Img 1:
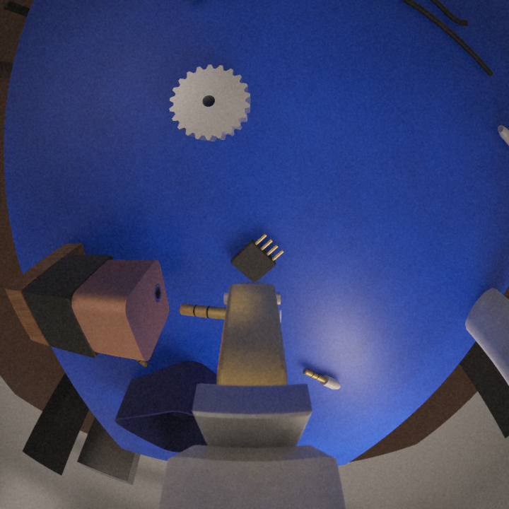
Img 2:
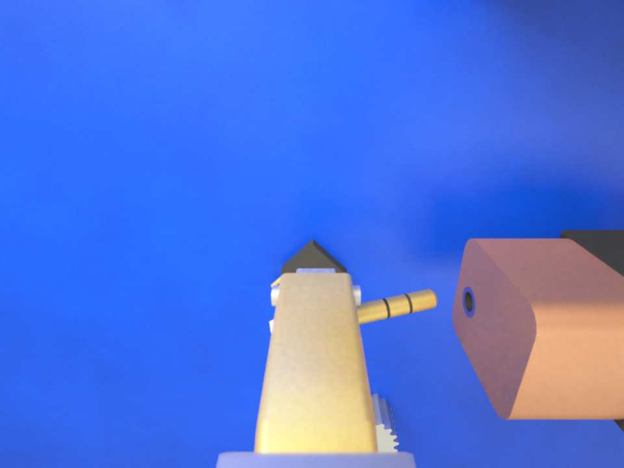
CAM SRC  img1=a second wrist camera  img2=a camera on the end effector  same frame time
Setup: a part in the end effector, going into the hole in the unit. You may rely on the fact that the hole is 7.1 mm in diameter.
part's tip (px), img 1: [181, 308]
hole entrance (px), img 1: [157, 293]
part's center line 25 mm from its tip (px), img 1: [223, 313]
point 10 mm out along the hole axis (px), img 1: [174, 293]
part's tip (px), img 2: [433, 297]
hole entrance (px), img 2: [468, 301]
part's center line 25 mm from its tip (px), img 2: [361, 313]
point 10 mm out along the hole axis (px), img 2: [440, 301]
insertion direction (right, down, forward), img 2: [1.00, 0.00, 0.00]
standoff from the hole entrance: 15 mm
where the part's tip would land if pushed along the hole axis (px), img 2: [478, 297]
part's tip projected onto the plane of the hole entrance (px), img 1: [156, 307]
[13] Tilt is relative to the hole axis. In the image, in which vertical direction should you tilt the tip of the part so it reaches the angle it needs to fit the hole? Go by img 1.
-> Down
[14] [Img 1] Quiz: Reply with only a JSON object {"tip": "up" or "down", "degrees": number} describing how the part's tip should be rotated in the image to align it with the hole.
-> {"tip": "down", "degrees": 3}
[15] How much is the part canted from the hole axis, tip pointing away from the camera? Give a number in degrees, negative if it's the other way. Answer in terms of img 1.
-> 13
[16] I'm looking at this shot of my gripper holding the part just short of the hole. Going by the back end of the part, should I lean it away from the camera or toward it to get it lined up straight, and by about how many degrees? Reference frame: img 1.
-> Away from the camera, 13°
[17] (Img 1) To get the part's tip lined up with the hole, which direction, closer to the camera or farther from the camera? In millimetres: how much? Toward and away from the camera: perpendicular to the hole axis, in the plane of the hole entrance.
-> 1 mm farther
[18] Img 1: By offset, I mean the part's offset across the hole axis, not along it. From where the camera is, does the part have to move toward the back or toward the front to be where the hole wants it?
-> back
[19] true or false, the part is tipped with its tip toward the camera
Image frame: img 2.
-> false
